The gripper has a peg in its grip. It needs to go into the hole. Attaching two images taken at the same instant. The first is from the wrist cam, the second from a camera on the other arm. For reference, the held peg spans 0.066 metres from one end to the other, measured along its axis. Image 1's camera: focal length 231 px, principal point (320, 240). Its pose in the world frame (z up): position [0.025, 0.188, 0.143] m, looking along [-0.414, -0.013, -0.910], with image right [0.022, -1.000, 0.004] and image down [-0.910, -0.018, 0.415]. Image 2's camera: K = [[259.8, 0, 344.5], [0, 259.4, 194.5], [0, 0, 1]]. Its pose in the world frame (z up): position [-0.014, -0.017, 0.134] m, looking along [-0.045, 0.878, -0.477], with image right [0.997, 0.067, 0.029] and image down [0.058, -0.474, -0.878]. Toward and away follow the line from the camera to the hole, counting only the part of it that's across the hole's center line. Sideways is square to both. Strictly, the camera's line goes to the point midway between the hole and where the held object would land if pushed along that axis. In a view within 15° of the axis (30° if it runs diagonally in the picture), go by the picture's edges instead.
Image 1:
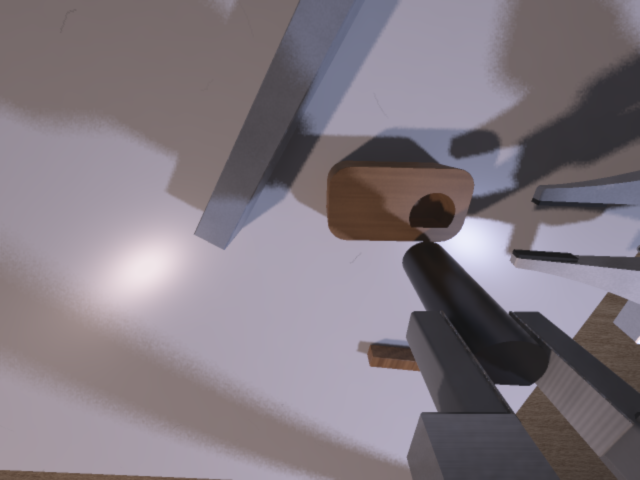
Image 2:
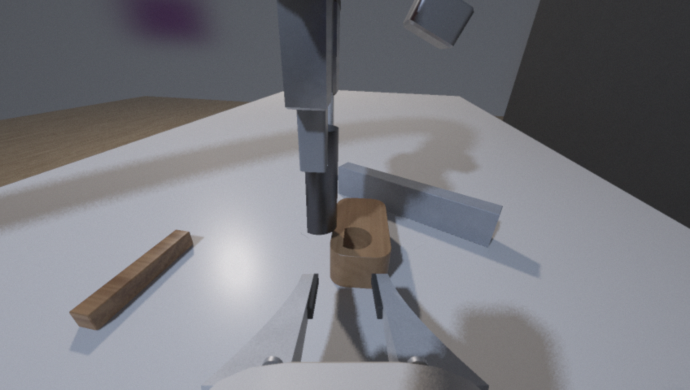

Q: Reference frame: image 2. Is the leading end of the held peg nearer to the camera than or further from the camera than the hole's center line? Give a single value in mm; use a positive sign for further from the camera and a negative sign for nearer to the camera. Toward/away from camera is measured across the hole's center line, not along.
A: 4.2

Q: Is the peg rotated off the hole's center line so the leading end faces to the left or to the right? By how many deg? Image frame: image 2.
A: 0 degrees

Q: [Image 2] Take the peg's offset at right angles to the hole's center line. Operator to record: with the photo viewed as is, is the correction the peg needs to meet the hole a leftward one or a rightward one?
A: Rightward

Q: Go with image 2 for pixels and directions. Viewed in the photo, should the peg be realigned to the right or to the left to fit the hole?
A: Right

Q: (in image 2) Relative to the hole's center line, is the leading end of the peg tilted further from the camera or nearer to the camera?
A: nearer
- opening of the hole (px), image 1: (432, 215)
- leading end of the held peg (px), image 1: (423, 260)
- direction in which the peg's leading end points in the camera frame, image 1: [0.05, -0.41, 0.91]
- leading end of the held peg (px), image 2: (319, 225)
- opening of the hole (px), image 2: (354, 237)
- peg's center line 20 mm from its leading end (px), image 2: (319, 199)
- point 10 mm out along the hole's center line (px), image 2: (354, 225)
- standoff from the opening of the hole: 6.9 mm
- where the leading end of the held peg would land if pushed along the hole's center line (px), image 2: (319, 233)
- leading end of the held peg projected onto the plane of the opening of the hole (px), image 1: (419, 254)
